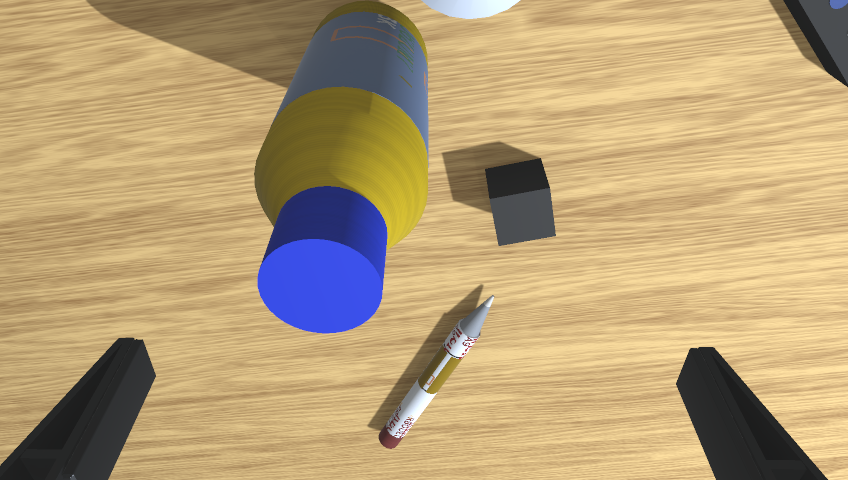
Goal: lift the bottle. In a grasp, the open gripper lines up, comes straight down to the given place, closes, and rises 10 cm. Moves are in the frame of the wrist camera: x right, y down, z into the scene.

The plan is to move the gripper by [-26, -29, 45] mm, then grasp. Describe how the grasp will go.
It's held firmly, and lifts cleanly.

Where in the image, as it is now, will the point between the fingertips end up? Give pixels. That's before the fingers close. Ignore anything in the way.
[322, 217]

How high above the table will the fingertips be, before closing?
112 mm

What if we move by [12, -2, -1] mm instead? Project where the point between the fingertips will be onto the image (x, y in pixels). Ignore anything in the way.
[480, 353]

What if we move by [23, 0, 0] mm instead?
[538, 361]
